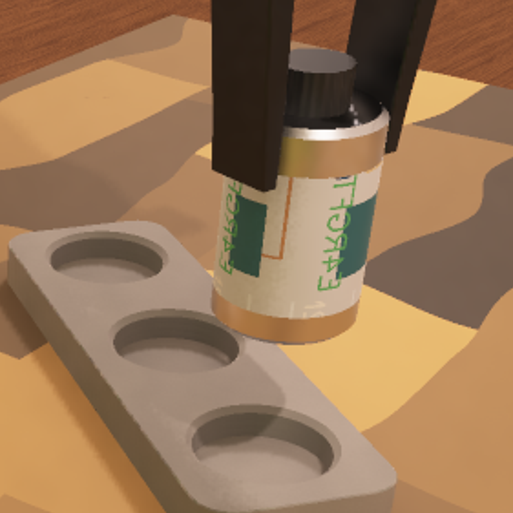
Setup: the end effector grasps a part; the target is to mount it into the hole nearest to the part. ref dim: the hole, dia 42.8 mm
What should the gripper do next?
It's lined up and straight, so slide it straight in.
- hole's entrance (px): (262, 442)
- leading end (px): (282, 314)
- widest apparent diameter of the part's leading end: 131 px
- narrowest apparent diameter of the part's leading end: 58 px
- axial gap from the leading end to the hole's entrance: 44.2 mm
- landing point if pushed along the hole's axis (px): (264, 443)
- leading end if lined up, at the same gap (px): (280, 313)
